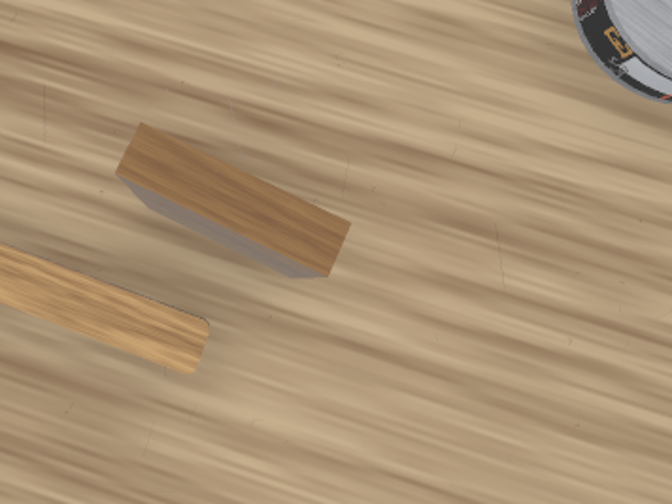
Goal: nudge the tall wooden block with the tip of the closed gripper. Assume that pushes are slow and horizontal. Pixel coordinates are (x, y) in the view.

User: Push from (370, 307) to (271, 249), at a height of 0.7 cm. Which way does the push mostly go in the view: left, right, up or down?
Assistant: left

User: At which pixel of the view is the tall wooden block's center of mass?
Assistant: (229, 214)

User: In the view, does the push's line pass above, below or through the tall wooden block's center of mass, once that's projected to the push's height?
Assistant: Through it

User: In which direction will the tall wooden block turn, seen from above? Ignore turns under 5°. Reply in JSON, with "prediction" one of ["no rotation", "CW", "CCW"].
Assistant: {"prediction": "no rotation"}
